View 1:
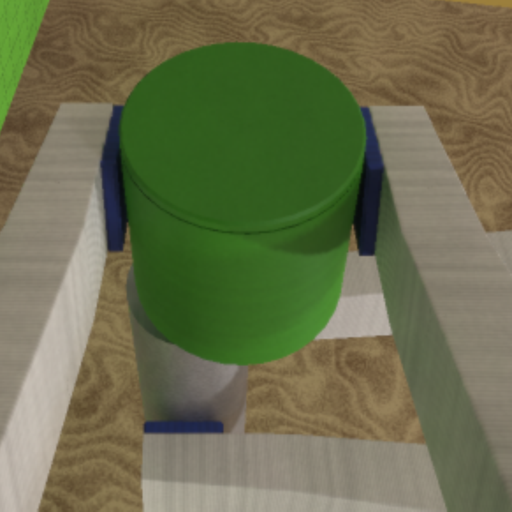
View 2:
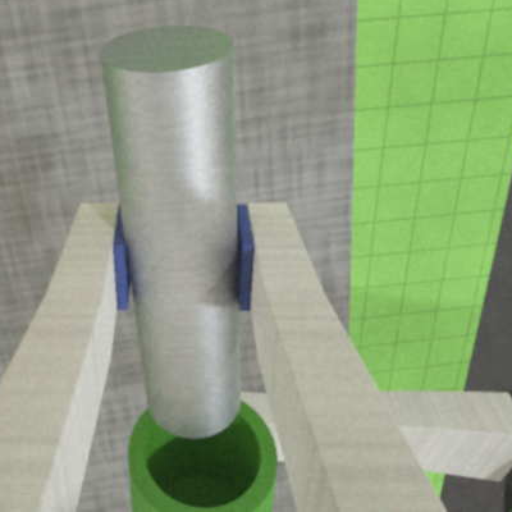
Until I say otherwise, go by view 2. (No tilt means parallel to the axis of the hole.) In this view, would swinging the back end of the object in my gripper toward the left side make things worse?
Yes

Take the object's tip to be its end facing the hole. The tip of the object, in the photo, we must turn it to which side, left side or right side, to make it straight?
left

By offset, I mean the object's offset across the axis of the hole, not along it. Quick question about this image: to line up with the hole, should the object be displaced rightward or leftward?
It should be displaced rightward.

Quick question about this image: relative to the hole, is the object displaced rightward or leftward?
It's displaced leftward.

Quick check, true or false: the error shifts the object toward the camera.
False
